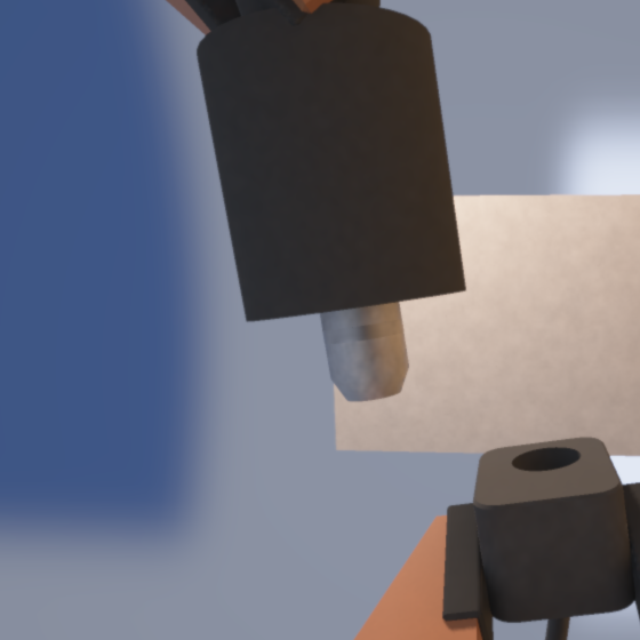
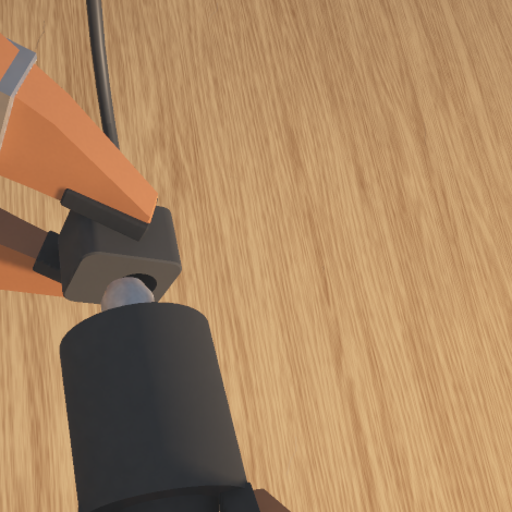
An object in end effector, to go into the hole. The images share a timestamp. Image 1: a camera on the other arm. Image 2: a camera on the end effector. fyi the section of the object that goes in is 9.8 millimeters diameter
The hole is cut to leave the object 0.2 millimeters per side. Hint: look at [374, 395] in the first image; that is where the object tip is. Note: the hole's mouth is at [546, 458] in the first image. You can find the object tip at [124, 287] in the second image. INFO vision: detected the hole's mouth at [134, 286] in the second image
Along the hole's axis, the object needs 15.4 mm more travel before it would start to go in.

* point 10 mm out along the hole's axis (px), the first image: [536, 392]
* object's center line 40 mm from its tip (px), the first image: [320, 64]
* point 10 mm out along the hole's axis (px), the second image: [140, 323]
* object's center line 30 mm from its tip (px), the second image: [152, 441]
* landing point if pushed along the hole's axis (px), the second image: [115, 222]
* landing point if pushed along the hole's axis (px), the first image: [395, 509]
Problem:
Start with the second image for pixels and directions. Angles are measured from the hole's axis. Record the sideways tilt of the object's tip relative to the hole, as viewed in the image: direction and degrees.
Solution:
Left, 2°
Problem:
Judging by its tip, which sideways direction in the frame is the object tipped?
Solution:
Left
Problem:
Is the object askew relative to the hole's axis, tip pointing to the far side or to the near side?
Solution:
near side
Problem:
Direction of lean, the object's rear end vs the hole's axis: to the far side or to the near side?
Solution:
far side
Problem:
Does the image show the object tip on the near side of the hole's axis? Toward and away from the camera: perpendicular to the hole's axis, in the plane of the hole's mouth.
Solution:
yes
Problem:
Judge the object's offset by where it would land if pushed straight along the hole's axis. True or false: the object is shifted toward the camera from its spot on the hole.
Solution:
True
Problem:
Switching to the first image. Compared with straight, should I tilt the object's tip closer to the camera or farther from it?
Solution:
Farther from the camera.
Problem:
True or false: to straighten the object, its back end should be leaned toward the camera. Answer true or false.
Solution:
true
